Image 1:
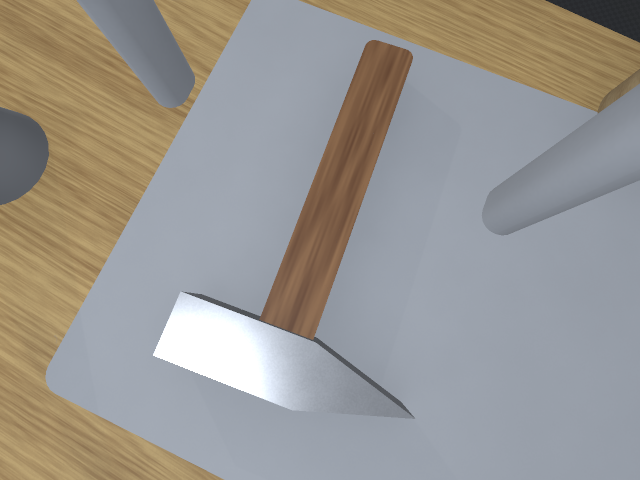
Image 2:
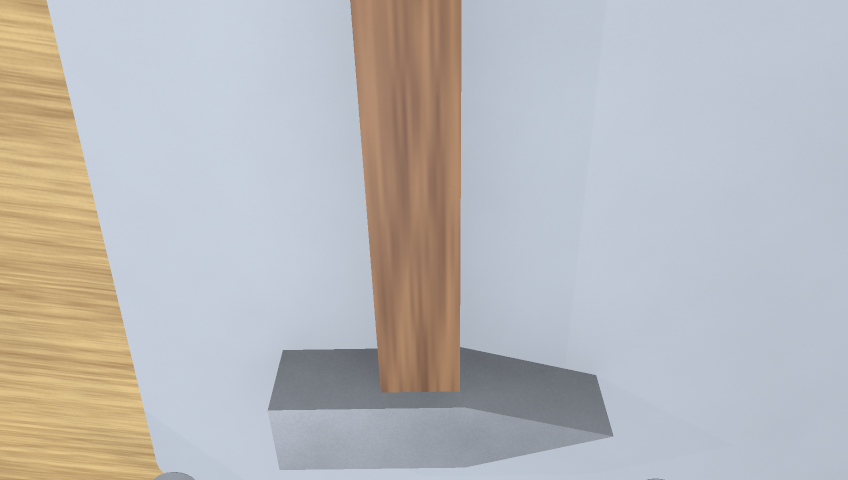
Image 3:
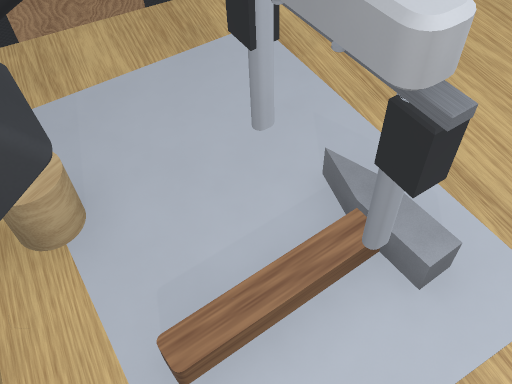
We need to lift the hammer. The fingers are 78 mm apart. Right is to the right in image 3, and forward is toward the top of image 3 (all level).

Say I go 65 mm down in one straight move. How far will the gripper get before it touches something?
All the way
